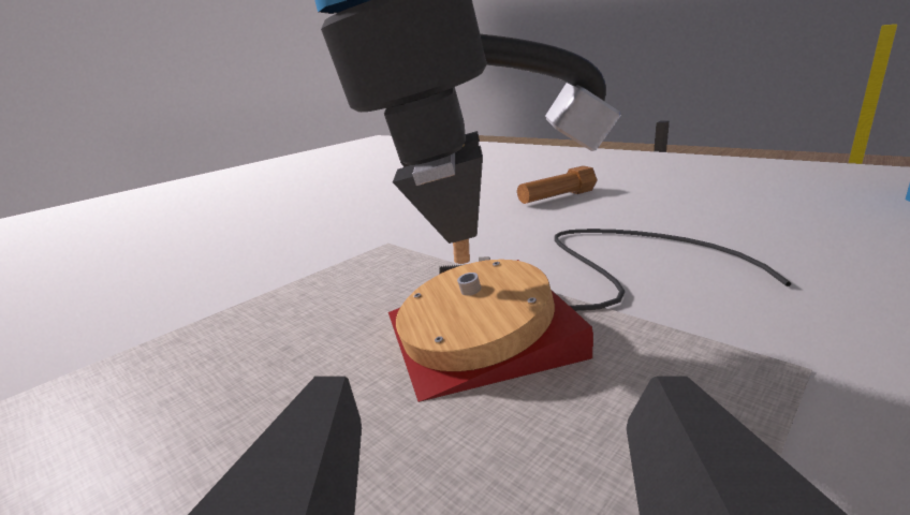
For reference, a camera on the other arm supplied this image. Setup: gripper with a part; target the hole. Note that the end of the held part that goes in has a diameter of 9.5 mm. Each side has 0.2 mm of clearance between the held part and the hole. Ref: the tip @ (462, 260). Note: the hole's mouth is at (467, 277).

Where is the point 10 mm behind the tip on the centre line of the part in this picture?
(461, 244)
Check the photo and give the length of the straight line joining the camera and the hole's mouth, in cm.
28.7 cm
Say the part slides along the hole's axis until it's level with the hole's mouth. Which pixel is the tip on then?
(467, 277)
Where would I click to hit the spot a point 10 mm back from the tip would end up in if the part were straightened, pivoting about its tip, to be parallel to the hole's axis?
(457, 245)
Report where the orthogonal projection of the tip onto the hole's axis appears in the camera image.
(462, 261)
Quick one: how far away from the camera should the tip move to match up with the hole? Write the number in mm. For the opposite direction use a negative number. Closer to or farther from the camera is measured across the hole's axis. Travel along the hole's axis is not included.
-0.7
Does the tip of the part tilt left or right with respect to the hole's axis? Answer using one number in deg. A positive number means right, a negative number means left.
-13
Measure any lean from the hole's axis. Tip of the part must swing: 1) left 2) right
2
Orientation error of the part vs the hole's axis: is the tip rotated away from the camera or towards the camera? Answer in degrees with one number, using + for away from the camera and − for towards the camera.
-2
